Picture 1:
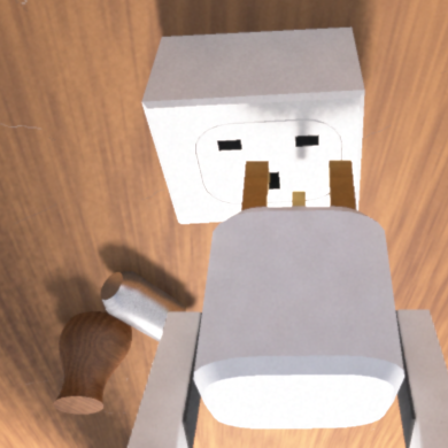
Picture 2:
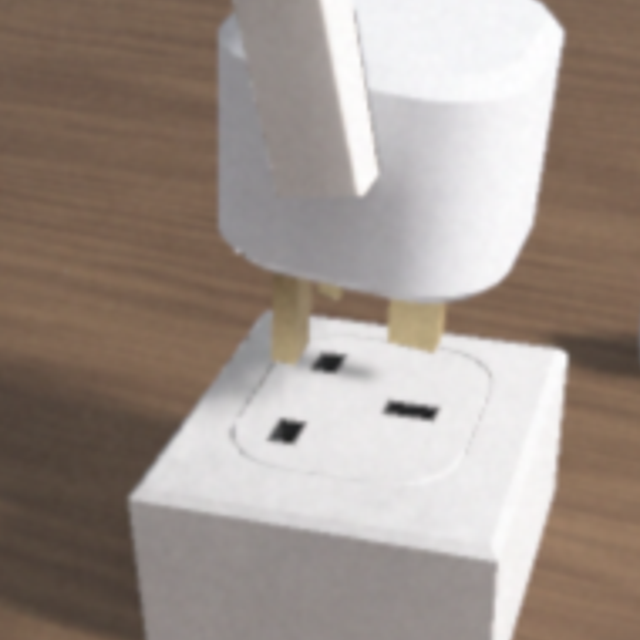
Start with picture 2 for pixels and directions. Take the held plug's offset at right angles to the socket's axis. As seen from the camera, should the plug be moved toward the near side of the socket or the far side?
near
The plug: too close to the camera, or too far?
Too far
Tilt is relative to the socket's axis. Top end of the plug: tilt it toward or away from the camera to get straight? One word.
away
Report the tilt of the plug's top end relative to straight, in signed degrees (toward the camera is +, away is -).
+3°
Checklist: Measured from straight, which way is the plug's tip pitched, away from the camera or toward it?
The tip is pitched 3° away from the camera.
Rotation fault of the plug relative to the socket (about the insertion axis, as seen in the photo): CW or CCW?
CW
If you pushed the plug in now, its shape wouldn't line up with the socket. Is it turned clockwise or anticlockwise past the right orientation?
It's turned clockwise past it.
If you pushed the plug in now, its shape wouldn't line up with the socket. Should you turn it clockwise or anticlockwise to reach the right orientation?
Turn it anticlockwise.
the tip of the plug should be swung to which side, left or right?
right
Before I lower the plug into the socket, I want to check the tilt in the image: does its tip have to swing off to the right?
Yes
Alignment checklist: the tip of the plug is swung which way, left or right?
left
